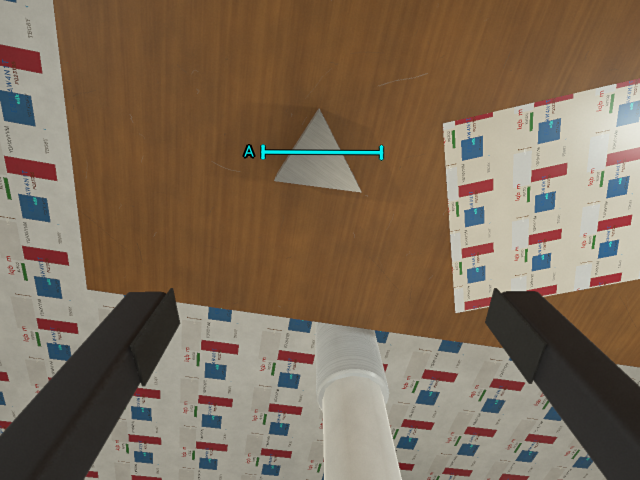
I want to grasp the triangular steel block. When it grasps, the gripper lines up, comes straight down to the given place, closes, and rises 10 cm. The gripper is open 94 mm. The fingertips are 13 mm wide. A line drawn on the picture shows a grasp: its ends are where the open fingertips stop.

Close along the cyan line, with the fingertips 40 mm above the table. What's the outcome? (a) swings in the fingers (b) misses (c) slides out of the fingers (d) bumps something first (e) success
b
